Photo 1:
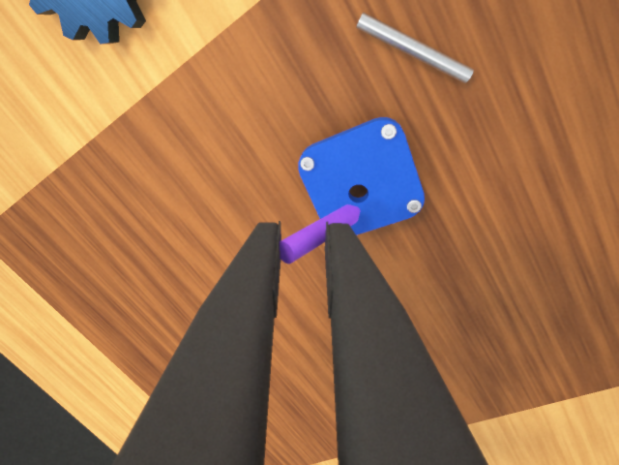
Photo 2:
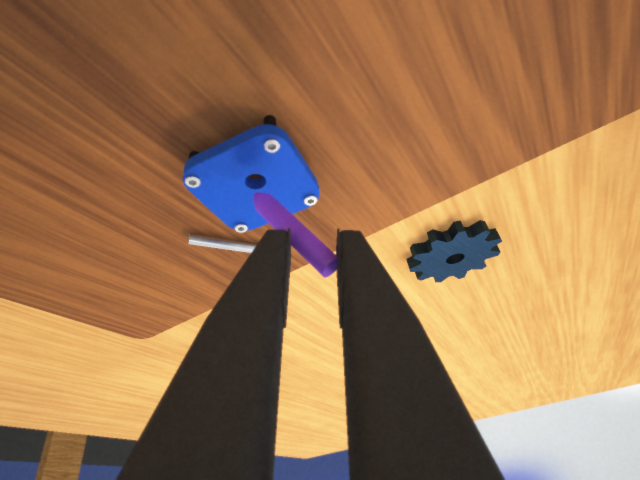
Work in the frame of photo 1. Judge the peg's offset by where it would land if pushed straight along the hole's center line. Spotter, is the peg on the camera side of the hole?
No
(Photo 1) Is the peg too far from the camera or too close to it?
Too far from the camera, by 3.0 mm.
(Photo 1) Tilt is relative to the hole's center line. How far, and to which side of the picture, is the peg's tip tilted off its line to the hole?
33° to the right
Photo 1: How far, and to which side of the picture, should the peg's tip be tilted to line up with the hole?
33° to the left
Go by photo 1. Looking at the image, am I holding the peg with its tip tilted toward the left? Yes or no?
No
